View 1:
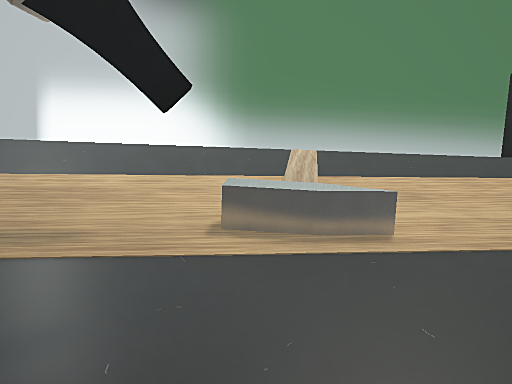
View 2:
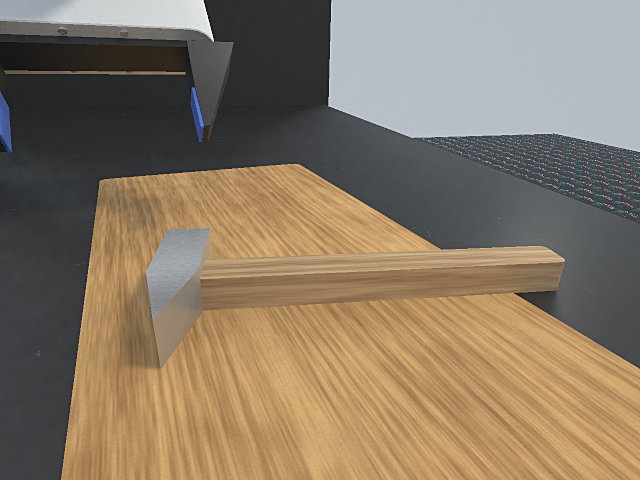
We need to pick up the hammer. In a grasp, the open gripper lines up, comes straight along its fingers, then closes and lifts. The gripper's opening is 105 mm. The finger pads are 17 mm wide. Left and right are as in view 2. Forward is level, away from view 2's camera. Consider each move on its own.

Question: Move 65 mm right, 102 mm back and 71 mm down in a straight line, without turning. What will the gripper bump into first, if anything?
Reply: The hammer

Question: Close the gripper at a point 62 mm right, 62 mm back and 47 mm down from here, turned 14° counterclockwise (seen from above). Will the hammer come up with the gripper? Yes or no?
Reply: No

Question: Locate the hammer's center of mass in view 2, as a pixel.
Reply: (207, 277)

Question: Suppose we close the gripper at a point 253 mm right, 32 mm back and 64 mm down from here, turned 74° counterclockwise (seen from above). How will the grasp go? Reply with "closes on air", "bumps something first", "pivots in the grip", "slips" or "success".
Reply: pivots in the grip

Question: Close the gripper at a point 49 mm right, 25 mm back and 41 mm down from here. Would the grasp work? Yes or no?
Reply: No

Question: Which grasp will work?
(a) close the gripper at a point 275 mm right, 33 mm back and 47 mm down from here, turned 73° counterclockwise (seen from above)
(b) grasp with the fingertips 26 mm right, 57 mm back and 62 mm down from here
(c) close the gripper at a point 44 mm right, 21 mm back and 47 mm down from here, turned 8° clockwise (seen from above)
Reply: (b)

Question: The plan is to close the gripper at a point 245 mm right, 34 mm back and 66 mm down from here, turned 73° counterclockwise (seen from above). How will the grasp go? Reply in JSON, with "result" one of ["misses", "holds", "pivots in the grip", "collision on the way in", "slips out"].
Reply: {"result": "pivots in the grip"}

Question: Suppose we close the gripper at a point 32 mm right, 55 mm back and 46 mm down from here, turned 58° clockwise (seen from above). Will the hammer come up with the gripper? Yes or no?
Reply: No

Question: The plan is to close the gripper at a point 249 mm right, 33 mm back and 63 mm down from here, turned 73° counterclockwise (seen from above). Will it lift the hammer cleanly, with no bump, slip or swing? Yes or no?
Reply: No

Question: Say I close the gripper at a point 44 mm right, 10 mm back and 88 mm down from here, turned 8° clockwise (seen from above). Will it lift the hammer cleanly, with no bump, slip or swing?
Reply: No

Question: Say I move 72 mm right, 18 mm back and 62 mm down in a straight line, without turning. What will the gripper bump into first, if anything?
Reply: Nothing
